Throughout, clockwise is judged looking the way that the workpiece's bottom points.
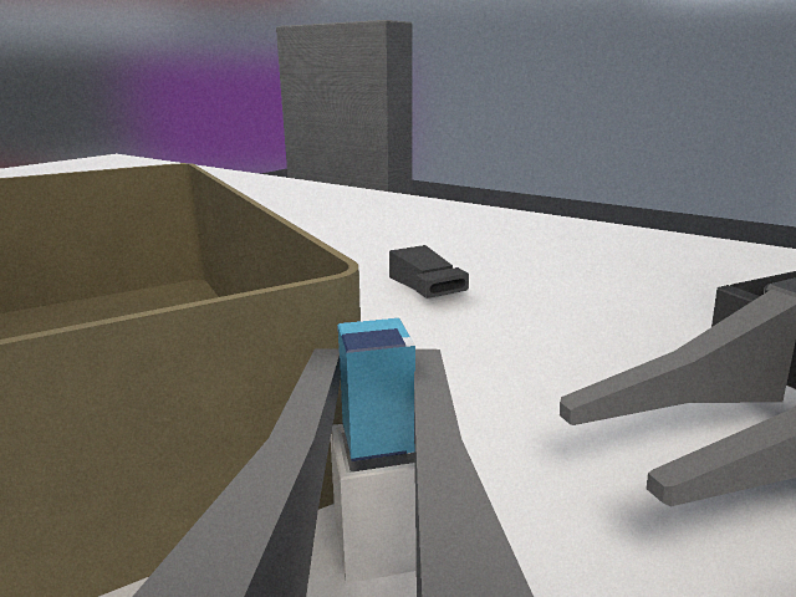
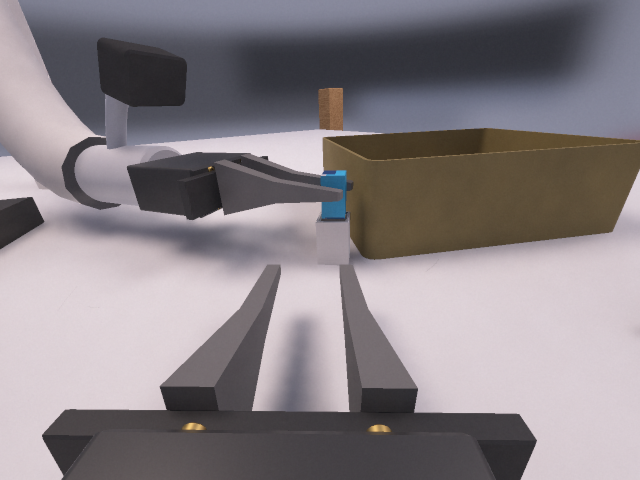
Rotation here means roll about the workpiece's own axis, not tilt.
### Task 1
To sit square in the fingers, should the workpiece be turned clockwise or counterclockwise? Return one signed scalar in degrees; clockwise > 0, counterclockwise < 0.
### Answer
14
